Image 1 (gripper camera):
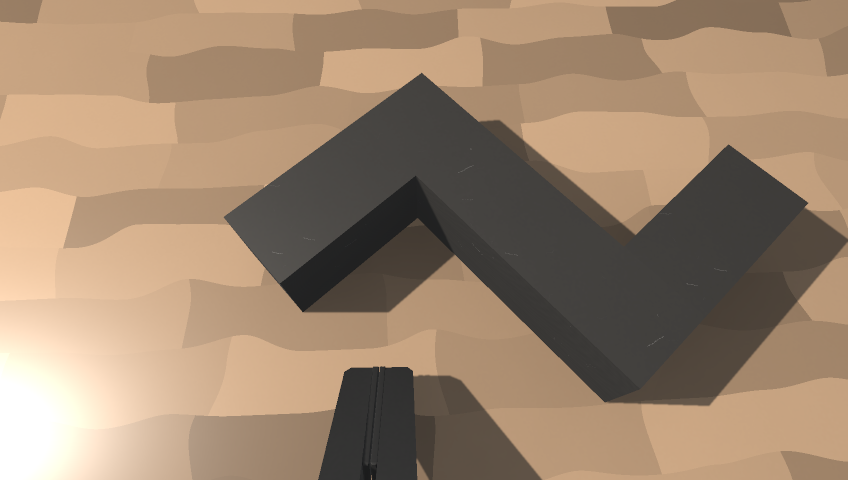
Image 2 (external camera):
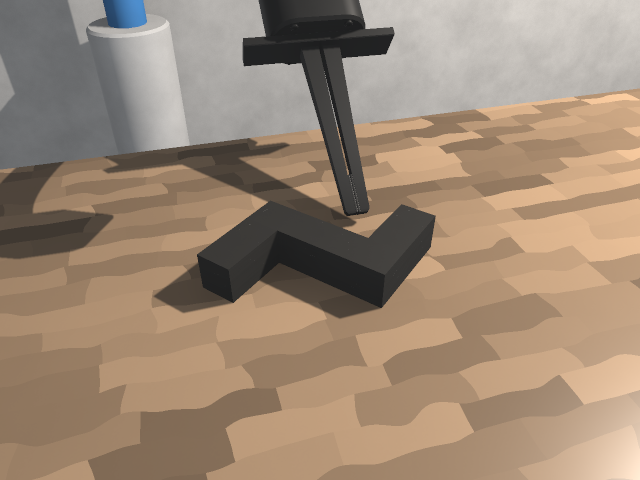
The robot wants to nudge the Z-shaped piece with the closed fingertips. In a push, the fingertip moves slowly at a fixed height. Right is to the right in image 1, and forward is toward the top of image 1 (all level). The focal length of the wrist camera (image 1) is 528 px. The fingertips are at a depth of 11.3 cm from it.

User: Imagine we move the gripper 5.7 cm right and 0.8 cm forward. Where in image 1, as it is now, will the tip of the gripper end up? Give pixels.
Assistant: (642, 335)

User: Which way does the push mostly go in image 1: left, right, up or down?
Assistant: right

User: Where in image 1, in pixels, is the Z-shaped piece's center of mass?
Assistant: (509, 230)

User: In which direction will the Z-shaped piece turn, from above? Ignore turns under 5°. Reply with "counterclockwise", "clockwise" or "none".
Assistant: counterclockwise

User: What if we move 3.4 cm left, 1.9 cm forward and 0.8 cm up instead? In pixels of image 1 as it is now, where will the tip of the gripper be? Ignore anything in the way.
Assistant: (219, 276)

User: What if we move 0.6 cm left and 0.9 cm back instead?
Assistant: (347, 420)
